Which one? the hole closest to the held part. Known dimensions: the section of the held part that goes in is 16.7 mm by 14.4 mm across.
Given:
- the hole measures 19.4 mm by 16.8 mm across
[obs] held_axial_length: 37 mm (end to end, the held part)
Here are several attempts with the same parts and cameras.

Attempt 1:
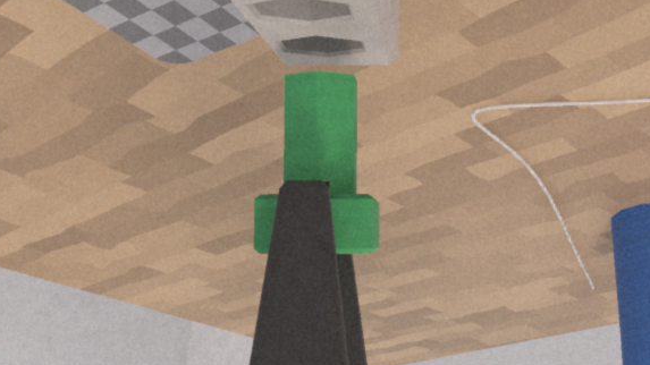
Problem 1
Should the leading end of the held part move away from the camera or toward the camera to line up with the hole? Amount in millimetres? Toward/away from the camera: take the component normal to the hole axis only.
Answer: 0.0 mm
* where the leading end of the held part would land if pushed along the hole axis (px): (322, 46)
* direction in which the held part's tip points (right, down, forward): [0.00, -1.00, 0.09]
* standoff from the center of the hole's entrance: 6.7 mm

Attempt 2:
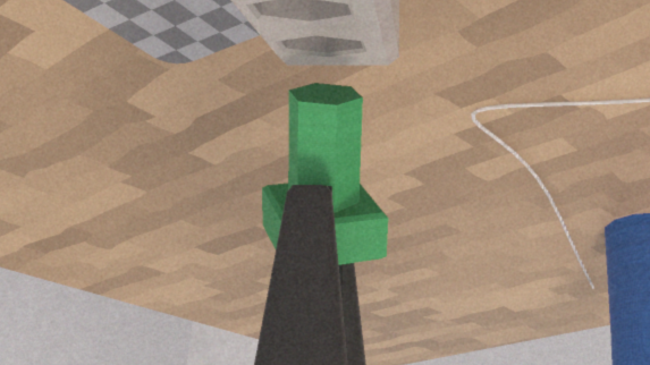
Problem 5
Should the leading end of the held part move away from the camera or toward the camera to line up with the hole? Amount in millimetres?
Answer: toward, 5.9 mm
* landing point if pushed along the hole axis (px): (325, 52)
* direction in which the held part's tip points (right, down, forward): [0.06, -0.93, -0.37]
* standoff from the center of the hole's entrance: 9.1 mm

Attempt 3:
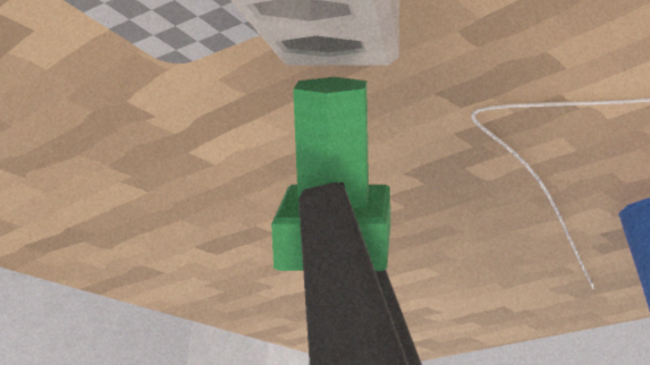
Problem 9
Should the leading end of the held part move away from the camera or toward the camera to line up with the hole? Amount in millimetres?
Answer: away, 5.6 mm
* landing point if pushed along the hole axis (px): (331, 41)
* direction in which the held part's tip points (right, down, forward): [0.00, -0.96, -0.29]
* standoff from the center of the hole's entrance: 9.1 mm

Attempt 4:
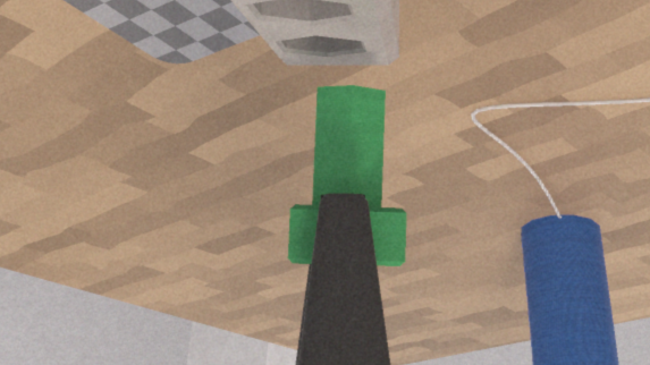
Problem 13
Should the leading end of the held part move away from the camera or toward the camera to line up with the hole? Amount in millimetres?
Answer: toward, 2.8 mm
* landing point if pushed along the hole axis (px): (350, 50)
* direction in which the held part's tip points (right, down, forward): [0.03, -0.99, 0.11]
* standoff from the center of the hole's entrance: 9.2 mm

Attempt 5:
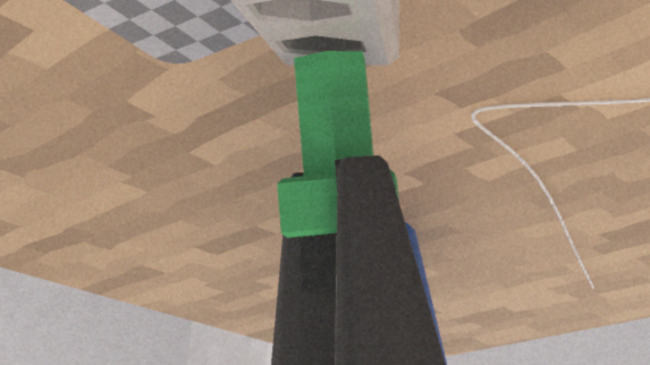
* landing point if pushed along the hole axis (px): (330, 47)
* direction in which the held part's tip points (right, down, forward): [-0.09, -0.99, 0.07]
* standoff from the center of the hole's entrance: 2.5 mm
